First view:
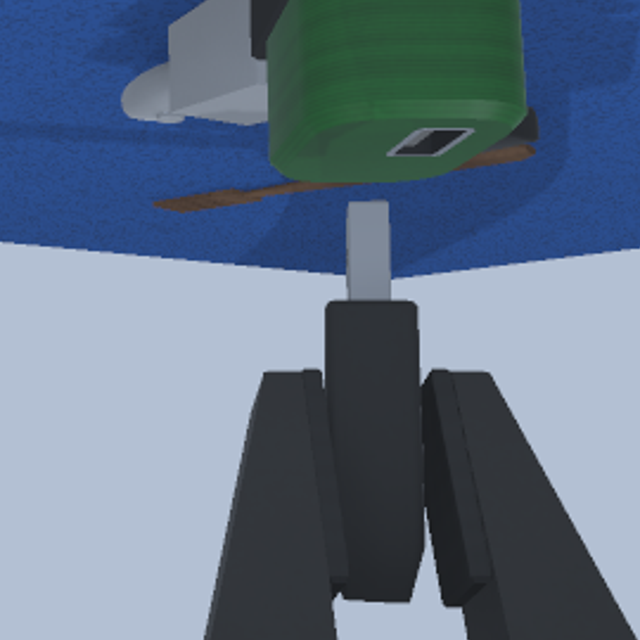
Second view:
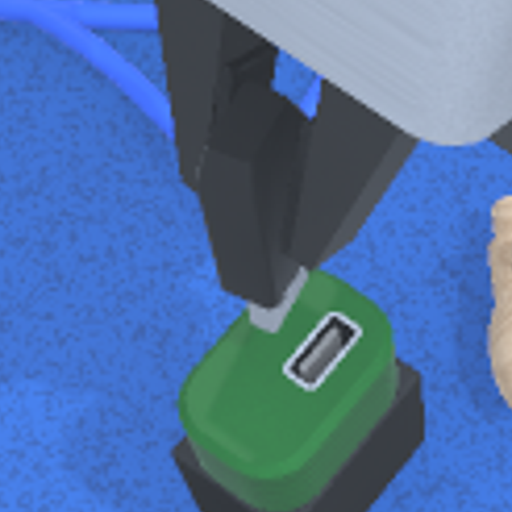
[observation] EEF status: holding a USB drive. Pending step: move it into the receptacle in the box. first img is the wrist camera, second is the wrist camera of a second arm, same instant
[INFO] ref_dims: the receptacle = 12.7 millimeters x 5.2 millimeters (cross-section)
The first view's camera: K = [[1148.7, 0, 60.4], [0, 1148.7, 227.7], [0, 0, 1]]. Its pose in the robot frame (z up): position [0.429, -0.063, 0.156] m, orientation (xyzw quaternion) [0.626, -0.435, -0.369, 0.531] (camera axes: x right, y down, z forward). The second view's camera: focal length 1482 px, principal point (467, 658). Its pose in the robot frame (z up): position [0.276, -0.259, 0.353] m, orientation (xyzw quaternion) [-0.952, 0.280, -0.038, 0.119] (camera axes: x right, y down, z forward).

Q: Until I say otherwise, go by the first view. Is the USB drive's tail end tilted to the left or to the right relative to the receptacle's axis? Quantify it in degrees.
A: Left, 1°

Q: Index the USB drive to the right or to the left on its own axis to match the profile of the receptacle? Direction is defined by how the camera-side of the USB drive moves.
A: Right

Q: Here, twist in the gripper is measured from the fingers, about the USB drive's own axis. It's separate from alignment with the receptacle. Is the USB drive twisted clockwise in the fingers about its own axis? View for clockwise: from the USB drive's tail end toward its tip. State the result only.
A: No

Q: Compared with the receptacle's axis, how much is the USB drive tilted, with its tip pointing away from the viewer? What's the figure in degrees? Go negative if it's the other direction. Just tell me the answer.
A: 5

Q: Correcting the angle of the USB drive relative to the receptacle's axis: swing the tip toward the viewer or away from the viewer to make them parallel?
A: Toward
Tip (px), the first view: (366, 213)
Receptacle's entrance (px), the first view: (428, 142)
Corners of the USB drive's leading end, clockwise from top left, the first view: (348, 200), (388, 200), (383, 225), (345, 225)
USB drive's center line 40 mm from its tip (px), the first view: (373, 561)
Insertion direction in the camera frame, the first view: [0.00, -0.99, 0.16]
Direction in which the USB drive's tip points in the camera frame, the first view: [0.04, -0.97, 0.24]
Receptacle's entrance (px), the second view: (322, 350)
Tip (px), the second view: (279, 300)
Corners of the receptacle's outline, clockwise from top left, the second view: (333, 314), (357, 331), (311, 386), (287, 369)
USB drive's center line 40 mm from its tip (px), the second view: (250, 139)
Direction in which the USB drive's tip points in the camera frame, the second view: [-0.02, 0.33, 0.94]
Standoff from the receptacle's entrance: 8.6 mm
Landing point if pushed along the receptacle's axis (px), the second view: (285, 325)
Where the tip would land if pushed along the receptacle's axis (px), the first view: (363, 143)

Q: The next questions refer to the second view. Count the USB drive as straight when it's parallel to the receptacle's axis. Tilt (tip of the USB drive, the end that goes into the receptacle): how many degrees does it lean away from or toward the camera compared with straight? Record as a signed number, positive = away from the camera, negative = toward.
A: -5°

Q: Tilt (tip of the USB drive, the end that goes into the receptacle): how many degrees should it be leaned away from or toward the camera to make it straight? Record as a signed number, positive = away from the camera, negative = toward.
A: 5°

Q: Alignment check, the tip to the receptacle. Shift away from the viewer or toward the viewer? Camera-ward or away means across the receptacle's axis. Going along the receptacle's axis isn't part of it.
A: Toward
